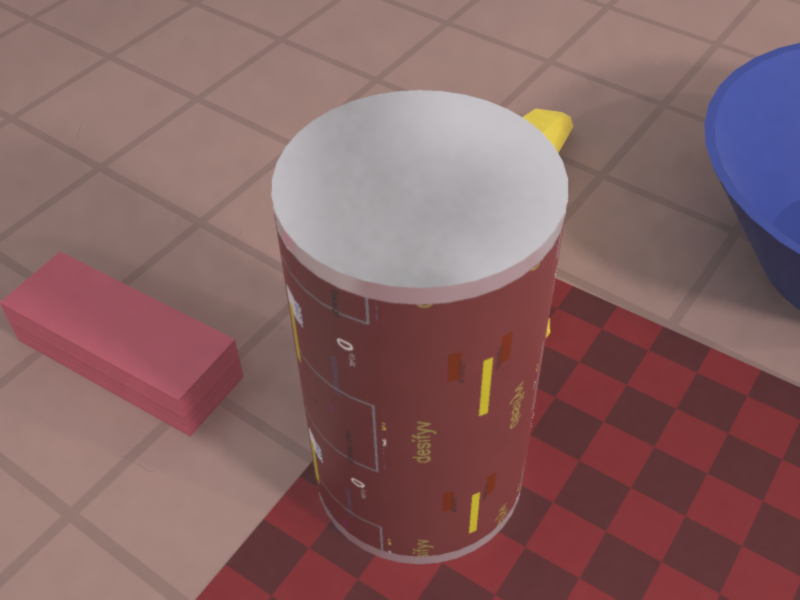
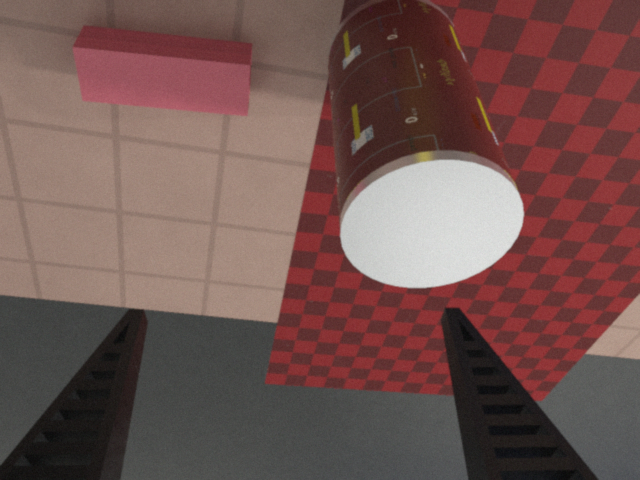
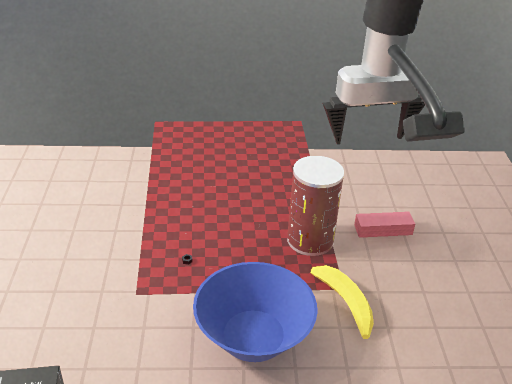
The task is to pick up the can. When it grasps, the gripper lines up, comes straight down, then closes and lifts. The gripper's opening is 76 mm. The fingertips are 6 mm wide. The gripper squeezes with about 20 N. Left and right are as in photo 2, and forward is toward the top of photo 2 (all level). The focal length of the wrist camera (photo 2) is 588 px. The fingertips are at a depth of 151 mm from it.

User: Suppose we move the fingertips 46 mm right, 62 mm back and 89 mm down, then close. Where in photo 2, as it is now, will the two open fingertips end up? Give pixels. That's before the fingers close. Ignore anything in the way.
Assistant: [319, 230] and [491, 230]

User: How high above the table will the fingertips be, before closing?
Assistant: 91 mm

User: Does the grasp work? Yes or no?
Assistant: No

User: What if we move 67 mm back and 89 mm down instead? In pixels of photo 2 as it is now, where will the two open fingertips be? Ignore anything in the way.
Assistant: [213, 241] and [385, 241]
